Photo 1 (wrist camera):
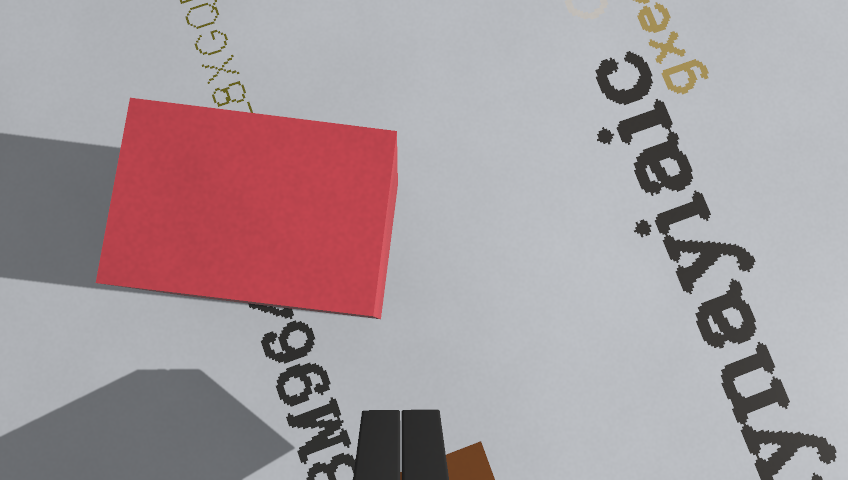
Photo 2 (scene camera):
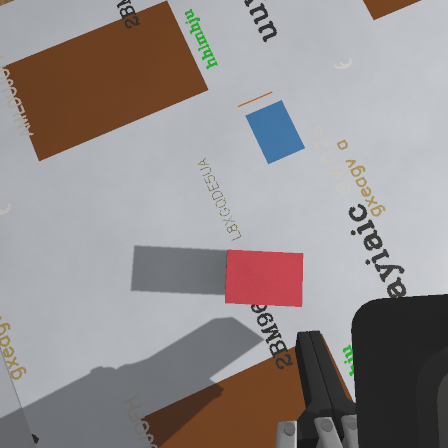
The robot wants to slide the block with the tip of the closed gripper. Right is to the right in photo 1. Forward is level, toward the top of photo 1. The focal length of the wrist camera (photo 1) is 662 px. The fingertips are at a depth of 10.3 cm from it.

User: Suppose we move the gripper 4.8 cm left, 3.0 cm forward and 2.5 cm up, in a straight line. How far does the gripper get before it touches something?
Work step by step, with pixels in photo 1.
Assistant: Path of the gripper's tip: (400, 447) to (6, 232)
Height above the table: 2.3 cm to 4.9 cm
Nothing is in the way.
Answer: All the way
